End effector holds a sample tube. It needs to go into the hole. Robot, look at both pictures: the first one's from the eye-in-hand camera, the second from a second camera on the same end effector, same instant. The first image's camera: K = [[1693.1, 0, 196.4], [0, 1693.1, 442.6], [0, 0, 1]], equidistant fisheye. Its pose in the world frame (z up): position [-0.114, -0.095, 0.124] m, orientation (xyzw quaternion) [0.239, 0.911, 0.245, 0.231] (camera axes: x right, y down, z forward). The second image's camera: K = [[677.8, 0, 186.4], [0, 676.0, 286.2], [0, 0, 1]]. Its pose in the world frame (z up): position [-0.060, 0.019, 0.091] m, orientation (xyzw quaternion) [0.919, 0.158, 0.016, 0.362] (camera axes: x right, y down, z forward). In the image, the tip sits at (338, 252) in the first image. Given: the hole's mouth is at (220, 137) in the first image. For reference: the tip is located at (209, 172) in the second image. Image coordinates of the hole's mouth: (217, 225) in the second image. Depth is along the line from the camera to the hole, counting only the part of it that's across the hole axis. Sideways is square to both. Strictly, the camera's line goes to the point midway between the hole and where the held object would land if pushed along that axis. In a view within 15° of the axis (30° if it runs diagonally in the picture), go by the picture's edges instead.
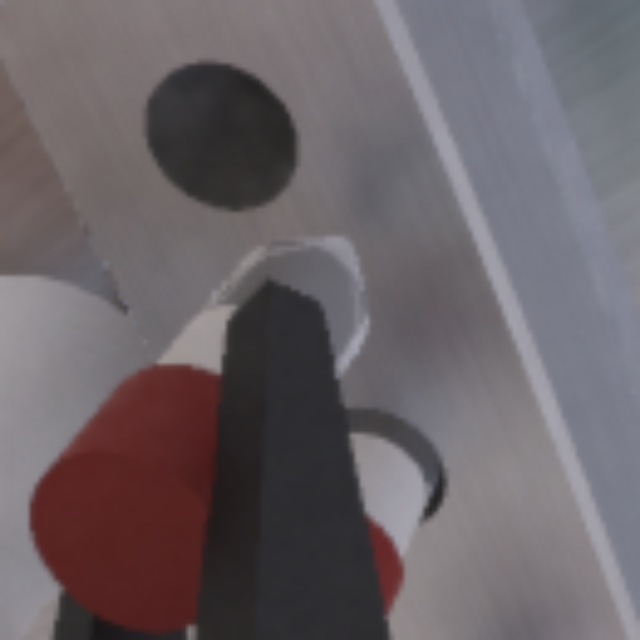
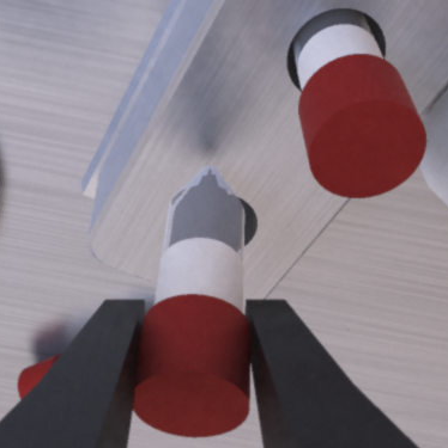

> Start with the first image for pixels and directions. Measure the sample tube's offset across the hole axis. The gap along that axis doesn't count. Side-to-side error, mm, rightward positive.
16 mm
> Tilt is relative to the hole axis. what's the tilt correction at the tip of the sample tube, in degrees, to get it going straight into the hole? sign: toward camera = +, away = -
+4°
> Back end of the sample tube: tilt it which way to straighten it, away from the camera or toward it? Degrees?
Away from the camera, 4°
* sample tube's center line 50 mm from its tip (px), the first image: (129, 540)
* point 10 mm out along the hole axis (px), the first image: (181, 183)
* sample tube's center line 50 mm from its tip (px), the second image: (190, 403)
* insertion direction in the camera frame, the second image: [0.01, -0.70, 0.71]
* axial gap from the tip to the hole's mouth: 4 mm
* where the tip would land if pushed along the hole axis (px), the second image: (209, 160)
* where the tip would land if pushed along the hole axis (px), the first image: (350, 232)
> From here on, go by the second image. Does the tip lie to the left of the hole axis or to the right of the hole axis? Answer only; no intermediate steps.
left
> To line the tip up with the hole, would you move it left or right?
right
